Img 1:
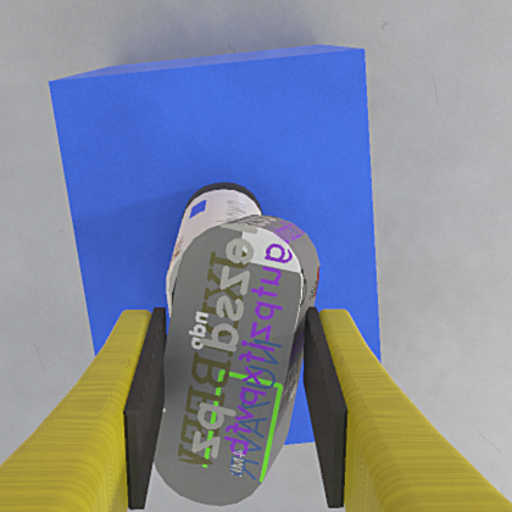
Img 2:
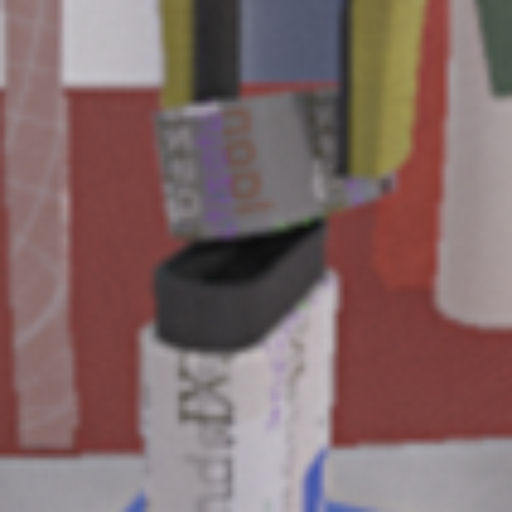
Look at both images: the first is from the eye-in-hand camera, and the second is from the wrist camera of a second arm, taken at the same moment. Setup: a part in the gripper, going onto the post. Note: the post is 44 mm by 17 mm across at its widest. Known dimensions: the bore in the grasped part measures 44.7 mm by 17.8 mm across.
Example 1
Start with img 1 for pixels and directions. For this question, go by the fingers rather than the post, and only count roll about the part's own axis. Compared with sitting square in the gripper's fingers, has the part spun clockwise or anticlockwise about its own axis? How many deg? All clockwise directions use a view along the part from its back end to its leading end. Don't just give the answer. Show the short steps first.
Across its leading end, its midline runs from (197, 332) to (303, 357)
Square in the fingers, that would run from (196, 342) to (304, 347)
So it's rolled about 10° clockwise
Answer: Clockwise, 10°
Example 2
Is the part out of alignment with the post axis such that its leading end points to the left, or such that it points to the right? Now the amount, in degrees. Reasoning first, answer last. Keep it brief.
Leading end at (249, 344)
10 mm back along its center line: (236, 357)
If it were straight, that would be at (250, 364)
The difference has a component of 14.0 px to the left
At about 5.89 px/mm, that's 14.0 / 5.89 = 2.4 mm
Its back end leans asin(2.4 / 10) = 14° that way, so its leading end points to the right
Answer: Right, 14°
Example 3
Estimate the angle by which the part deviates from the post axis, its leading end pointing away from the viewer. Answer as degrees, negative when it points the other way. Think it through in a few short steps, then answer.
Leading end at (249, 344)
10 mm back along its center line: (236, 357)
If it were straight, that would be at (250, 364)
The difference has a component of 6.3 px toward the viewer
At about 5.53 px/mm, that's 6.3 / 5.53 = 1.1 mm
Its back end leans asin(1.1 / 10) = 6° that way, so its leading end points away from the viewer
Answer: 6
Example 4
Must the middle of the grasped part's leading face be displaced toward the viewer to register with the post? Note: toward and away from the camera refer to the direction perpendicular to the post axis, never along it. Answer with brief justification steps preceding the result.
Img 1: leading end at (249, 344), post at (226, 374)
Img 2: leading end at (290, 212), post at (245, 242)
Let g be the gap along the axis, d the offset away from img 1's camera, and s the offset to the right in img 1
s ≈ 4.3 mm
In img 1 it looks -5.4 mm out along the axis: 0.36 g + 0.93 d - 0.03 s = -5.4
In img 2 it looks 4.9 mm out along the axis: 0.94 g - 0.29 d - 0.15 s = 4.9
Solving: g = 3.7 mm, d = -7.1 mm
Answer: No
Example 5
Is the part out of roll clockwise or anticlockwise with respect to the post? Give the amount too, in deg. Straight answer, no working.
Clockwise, 15°
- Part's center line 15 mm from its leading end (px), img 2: (276, 120)
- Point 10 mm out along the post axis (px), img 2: (246, 181)
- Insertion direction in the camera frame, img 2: [0.00, 0.95, 0.30]
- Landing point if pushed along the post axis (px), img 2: (289, 234)
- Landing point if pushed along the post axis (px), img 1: (249, 338)
